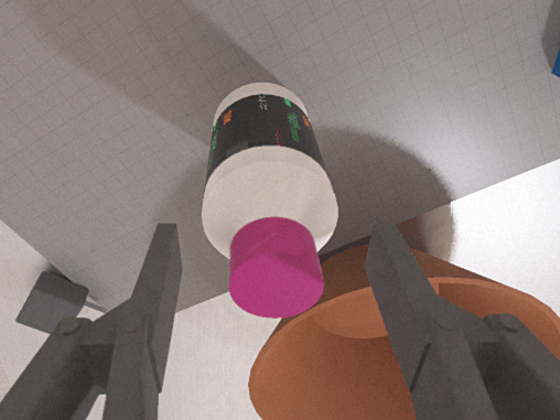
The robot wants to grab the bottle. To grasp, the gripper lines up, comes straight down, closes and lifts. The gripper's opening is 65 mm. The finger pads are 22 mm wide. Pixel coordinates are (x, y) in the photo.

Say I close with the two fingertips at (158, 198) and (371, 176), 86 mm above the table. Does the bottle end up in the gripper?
No.
